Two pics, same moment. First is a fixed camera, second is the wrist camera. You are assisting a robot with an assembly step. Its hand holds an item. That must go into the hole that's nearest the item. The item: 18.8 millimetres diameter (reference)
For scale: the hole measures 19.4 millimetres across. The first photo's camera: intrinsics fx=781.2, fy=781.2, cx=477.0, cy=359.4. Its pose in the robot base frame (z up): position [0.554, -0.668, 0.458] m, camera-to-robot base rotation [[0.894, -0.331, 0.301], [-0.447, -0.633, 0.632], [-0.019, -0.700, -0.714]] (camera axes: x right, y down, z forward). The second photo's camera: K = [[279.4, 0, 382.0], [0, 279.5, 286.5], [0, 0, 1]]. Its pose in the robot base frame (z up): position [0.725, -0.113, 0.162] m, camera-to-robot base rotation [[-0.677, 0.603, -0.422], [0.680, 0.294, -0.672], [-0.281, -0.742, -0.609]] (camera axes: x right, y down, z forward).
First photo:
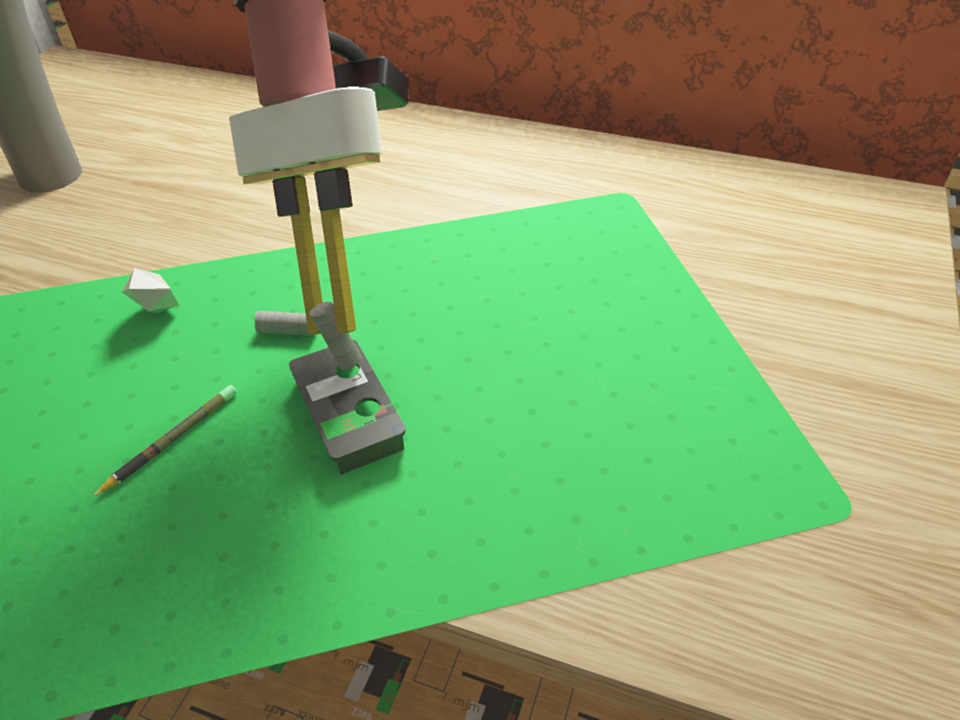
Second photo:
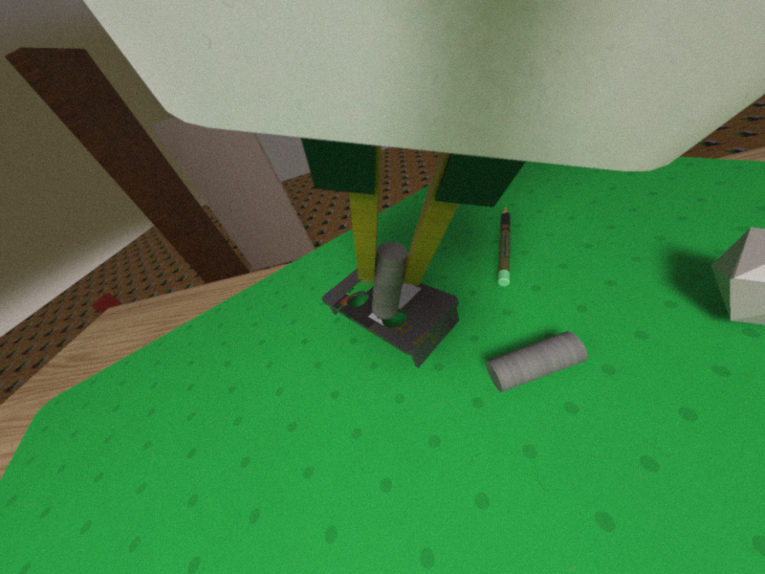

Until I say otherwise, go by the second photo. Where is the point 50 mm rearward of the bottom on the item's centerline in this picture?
(392, 252)
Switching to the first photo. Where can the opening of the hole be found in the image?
(347, 369)
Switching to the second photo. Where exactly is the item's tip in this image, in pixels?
(384, 309)
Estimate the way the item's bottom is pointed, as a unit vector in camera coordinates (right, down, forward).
[-0.08, 0.73, 0.67]
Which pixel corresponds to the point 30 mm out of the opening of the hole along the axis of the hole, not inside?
(383, 287)
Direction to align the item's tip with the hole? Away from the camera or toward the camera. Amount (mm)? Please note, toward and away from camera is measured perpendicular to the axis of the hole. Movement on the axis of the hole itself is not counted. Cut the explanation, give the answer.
toward, 1.3 mm
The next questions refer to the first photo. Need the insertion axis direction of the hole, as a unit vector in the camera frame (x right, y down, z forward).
[0.02, 0.70, 0.71]
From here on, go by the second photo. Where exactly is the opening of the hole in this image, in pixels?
(394, 317)
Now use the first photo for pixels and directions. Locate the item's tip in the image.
(350, 361)
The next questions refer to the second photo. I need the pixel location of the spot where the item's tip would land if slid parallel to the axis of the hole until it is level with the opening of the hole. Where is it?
(388, 318)
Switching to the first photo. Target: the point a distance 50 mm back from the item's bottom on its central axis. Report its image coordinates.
(321, 310)
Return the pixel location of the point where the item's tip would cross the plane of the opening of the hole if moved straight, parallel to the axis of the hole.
(352, 370)
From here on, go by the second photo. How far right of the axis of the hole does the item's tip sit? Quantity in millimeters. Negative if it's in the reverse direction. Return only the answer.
-4.2
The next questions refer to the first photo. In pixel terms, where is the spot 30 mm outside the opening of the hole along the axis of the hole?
(342, 342)
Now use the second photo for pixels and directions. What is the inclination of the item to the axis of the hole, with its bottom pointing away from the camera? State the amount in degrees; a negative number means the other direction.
8
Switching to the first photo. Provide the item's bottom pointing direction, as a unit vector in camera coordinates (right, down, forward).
[0.34, 0.77, 0.55]
